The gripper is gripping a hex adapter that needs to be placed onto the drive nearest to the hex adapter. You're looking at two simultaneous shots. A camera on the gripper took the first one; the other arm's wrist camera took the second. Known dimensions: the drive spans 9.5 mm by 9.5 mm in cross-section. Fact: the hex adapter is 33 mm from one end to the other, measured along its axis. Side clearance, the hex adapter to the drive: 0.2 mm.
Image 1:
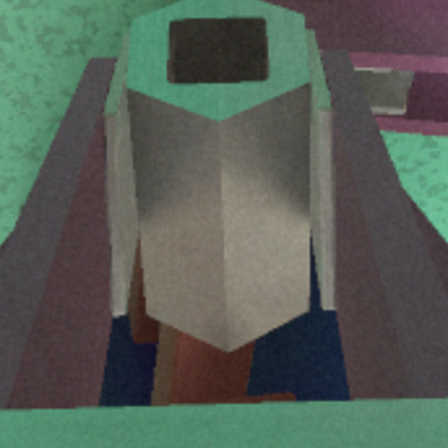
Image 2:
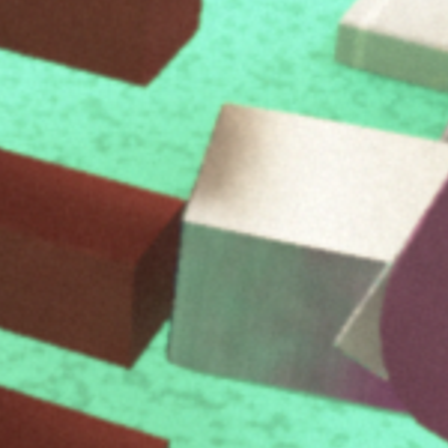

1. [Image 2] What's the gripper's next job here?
Swing the hex adapter's back end 5° down in the image and 6° towards the camera, pivoting on its leading end. Twist it 11° counterclockwise, as seen from its back end. Move the hex adapter 3.8 mm down in the image and 2.9 mm away from the camera. Then slide it straight on.
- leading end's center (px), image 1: (227, 276)
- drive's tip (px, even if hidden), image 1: (216, 263)
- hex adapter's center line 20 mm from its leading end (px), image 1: (221, 144)
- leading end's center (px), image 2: (203, 241)
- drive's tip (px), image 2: (158, 284)
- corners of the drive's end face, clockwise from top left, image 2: (188, 196), (180, 303), (128, 374), (134, 264)
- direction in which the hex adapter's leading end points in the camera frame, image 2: [-0.96, -0.21, 0.17]
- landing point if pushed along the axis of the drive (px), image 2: (162, 229)
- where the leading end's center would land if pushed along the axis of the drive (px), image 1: (224, 295)
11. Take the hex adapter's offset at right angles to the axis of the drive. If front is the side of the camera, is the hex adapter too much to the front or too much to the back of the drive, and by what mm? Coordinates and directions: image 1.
Too much to the front, 4.5 mm.
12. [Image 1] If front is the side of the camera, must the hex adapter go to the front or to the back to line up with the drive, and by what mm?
To the back, 4.5 mm.
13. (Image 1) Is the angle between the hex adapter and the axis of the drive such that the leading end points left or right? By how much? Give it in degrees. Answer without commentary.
7° right
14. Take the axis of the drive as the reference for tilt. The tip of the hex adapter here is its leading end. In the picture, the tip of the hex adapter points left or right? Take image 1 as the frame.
right
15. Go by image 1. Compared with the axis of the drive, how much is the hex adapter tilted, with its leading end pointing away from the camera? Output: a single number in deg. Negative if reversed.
2
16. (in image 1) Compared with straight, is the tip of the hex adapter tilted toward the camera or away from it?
The tip is tilted 2° away from the camera.
